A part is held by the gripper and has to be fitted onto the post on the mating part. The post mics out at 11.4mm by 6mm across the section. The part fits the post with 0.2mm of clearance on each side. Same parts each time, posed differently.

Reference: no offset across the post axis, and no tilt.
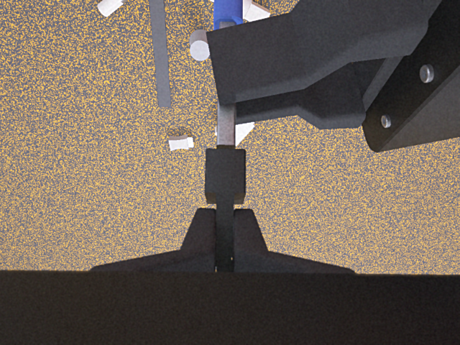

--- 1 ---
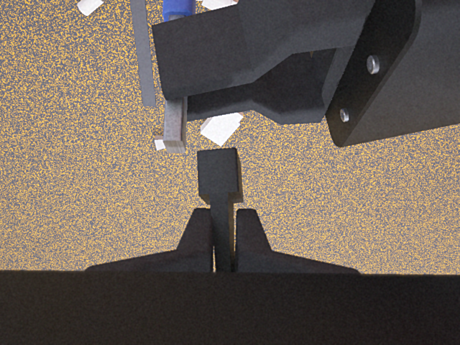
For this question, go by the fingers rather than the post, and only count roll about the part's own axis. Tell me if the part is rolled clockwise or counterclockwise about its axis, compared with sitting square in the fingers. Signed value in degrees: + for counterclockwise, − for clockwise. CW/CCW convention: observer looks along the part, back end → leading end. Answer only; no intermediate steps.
7

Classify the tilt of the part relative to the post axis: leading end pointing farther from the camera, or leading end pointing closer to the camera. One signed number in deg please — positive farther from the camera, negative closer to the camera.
0

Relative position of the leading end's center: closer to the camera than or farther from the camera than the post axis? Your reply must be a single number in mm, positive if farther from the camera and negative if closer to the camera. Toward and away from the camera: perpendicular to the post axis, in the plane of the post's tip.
1.7
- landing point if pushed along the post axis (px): [220, 150]

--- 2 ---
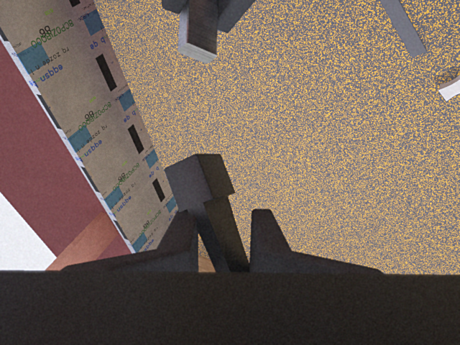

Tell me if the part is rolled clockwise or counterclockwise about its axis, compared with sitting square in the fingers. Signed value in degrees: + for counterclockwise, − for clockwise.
25

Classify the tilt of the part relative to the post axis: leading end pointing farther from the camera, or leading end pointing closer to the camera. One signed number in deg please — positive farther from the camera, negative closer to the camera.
-7

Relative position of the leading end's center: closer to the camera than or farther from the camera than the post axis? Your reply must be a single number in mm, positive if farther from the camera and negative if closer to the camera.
7.6
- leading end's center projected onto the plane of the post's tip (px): [197, 66]

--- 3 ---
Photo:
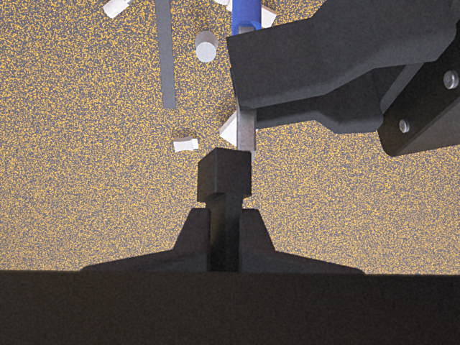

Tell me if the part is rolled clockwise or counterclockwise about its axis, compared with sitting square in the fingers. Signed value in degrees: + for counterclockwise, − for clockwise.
-22

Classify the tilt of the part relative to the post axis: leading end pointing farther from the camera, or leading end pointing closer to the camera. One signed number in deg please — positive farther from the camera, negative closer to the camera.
-1

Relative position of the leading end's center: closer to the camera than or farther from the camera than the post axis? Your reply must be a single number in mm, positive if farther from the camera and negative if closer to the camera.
-0.2
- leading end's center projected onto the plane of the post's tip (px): [223, 156]

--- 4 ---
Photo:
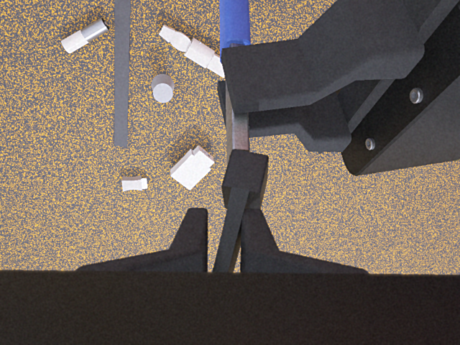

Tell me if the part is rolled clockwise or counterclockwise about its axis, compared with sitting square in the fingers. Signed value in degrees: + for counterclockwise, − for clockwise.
4

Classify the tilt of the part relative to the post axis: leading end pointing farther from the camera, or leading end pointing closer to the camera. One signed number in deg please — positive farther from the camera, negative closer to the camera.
5

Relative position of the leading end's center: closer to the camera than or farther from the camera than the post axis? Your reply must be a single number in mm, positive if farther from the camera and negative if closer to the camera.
1.0
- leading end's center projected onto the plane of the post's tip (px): [250, 158]

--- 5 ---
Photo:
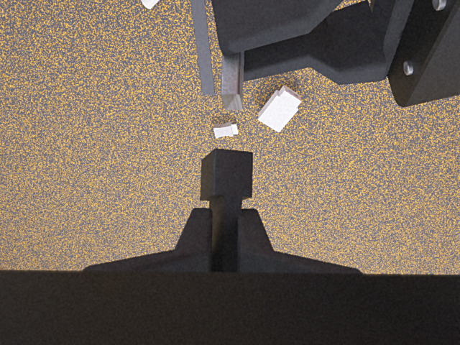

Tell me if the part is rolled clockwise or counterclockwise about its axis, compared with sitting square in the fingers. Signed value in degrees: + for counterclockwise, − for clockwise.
-16

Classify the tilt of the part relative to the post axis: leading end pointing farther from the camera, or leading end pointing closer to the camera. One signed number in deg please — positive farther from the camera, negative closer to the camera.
-5

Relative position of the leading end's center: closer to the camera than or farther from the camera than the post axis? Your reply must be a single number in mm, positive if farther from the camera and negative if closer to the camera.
1.4
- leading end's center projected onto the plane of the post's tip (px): [227, 104]
